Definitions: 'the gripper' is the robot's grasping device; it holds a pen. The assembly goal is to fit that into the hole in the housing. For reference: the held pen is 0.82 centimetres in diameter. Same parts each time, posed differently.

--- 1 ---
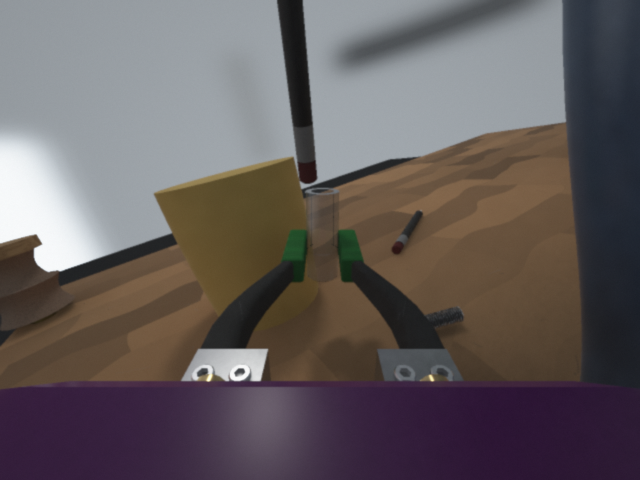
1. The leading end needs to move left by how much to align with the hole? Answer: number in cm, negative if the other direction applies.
-0.7

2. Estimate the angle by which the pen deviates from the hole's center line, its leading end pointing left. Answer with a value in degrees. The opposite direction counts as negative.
-4

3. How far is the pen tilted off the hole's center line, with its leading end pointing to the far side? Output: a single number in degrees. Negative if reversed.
17

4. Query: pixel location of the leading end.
[308, 180]

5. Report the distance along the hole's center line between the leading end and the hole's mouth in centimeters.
0.6 cm

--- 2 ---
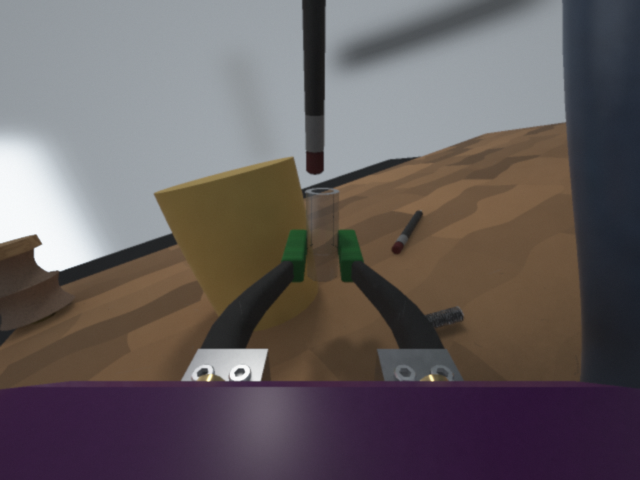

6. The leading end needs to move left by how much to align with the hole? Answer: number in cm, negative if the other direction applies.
-0.3

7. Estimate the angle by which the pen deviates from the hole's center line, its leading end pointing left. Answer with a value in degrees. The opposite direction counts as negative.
0

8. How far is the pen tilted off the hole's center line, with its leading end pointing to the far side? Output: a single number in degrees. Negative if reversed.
12

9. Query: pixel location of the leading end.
[315, 172]

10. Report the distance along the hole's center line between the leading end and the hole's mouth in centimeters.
1.0 cm

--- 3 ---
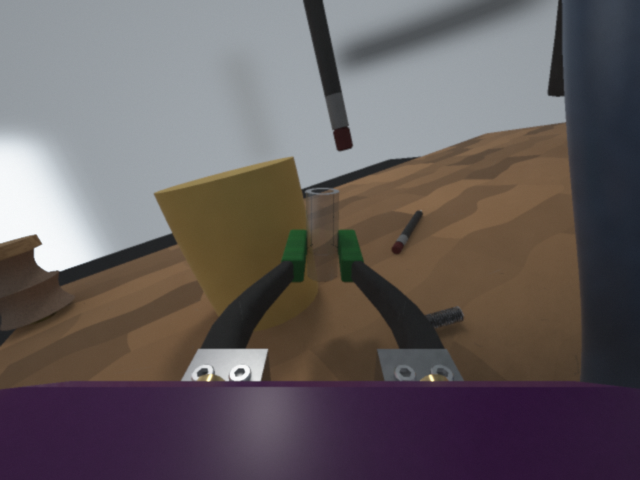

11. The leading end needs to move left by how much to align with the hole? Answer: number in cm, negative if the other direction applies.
1.1

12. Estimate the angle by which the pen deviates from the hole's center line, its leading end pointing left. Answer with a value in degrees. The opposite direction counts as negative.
-14

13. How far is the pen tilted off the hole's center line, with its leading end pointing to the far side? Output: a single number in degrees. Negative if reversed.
-2

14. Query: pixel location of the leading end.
[345, 150]

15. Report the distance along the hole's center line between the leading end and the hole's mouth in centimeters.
1.9 cm

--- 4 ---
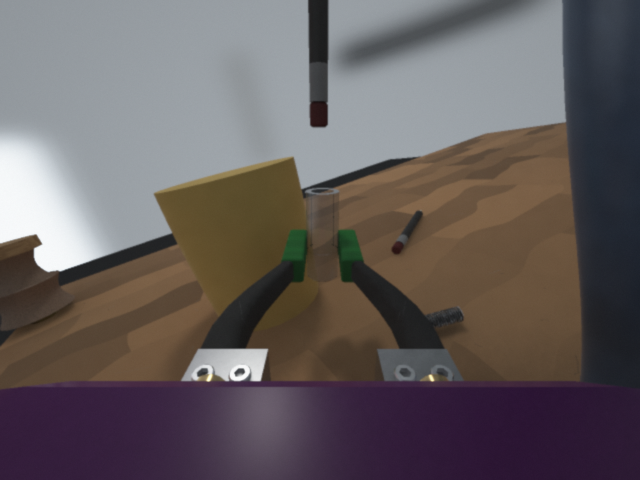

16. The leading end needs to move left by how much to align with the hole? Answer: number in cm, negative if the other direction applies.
-0.2

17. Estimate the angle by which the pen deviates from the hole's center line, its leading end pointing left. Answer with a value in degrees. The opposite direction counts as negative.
0

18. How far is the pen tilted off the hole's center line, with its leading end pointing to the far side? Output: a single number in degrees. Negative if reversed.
0

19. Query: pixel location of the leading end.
[318, 127]

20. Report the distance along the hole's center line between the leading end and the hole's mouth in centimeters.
2.9 cm

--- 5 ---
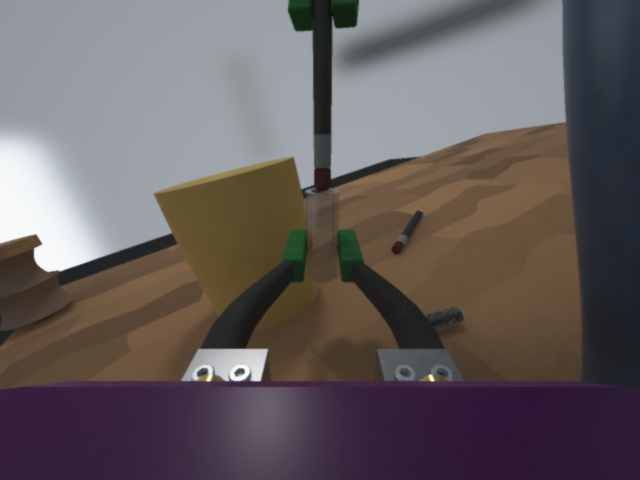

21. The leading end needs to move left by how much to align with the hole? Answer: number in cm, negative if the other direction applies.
0.0

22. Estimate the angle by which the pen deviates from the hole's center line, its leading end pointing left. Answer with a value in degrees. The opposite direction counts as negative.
0

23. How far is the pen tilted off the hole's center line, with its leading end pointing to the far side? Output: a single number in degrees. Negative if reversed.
0

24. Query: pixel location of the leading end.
[322, 188]

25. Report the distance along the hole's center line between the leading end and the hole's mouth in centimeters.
0.1 cm

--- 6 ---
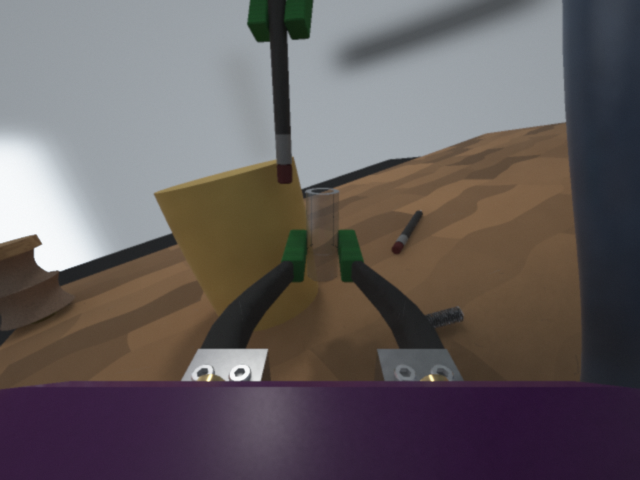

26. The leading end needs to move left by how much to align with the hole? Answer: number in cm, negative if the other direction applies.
-1.9

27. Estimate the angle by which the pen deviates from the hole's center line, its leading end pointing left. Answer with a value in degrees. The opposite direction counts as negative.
0

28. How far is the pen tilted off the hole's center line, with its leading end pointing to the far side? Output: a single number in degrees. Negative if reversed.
0

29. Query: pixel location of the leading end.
[285, 183]

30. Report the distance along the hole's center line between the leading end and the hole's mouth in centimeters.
0.1 cm

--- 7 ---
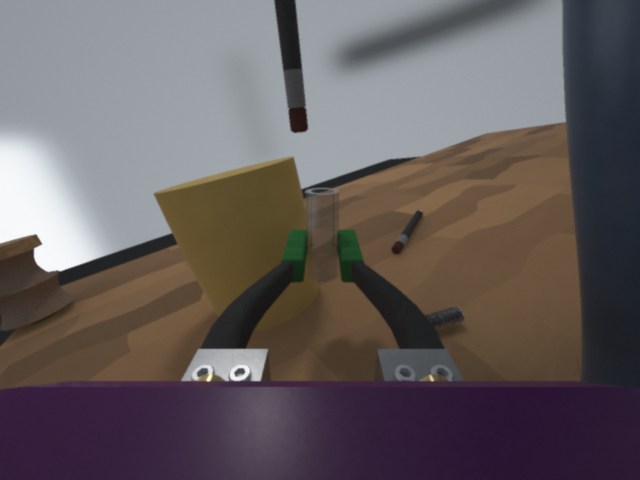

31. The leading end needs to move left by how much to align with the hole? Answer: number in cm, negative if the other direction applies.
-1.0

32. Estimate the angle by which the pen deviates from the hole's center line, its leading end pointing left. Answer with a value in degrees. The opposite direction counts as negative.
-5

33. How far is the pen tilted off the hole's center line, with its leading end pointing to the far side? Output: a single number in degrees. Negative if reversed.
7

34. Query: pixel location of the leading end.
[299, 131]

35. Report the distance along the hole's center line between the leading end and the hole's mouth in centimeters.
2.7 cm

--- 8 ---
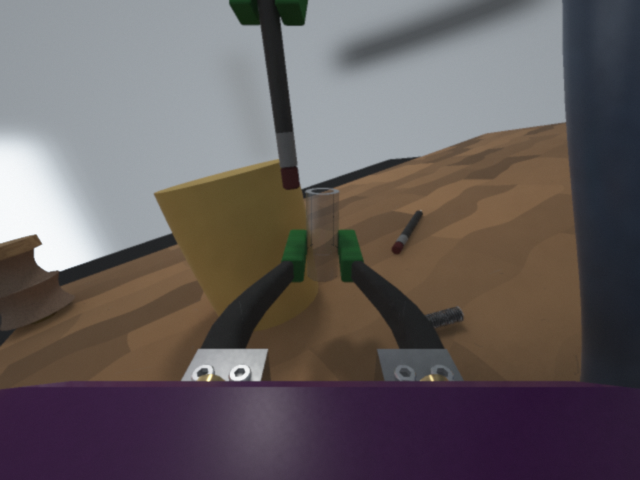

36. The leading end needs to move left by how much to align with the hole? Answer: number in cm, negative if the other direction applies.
-1.5

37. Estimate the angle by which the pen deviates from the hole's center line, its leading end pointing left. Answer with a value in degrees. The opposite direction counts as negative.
-5

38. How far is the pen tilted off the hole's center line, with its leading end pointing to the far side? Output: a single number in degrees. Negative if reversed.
-2

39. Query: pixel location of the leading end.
[291, 188]

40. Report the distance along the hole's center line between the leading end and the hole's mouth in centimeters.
0.2 cm
